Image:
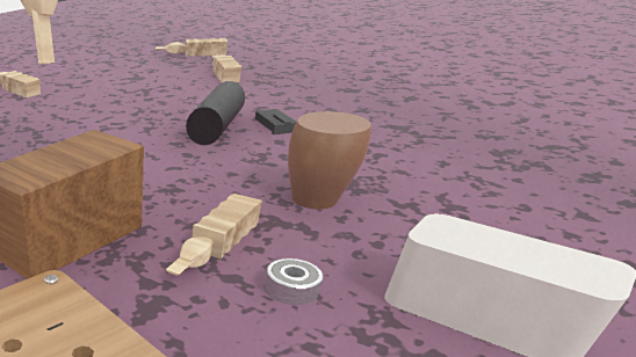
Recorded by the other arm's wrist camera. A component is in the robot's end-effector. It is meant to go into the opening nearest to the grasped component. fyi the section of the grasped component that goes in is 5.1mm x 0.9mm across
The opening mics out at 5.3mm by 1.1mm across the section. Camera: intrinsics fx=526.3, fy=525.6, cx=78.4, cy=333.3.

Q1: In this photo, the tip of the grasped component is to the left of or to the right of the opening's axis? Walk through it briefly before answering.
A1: Tip at [47, 63], opening at [55, 326]
Gap along the axis ≈ 64.6 mm
Pushed straight in, it lands at [68, 320]
Its miss has a component of 13.7 px to the right
Scale that way ≈ 3.65 px/mm
Offset = 13.7 / 3.65 = 3.8 mm
Final answer: right
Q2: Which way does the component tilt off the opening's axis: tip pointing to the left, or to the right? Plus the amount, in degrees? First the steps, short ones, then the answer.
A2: Tip at [47, 63]
10 mm back along its center line: [40, 4]
If it were straight, that would be at [42, 4]
The difference has a component of 2.3 px to the left
At about 5.34 px/mm, that's 2.3 / 5.34 = 0.4 mm
Its rear end leans asin(0.4 / 10) = 2° that way, so its tip points to the right
Final answer: 2° right
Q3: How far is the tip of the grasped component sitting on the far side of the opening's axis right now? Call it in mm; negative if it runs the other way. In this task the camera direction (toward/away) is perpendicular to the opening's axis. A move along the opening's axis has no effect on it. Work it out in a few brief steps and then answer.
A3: Tip at [47, 63], opening at [55, 326]
Gap along the axis ≈ 64.6 mm
Pushed straight in, it lands at [68, 320]
Its miss has a component of 5.0 px further from the camera
Scale that way ≈ 2.26 px/mm
Offset = 5.0 / 2.26 = 2.2 mm
Final answer: 2.2
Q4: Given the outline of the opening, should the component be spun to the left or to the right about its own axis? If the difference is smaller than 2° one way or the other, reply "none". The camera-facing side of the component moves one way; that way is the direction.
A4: left
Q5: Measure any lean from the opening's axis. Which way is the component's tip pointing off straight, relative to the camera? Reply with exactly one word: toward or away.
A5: toward
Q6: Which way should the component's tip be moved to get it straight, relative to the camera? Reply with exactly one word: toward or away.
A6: away
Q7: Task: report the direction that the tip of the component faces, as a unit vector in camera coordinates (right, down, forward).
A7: [0.11, 0.90, 0.42]
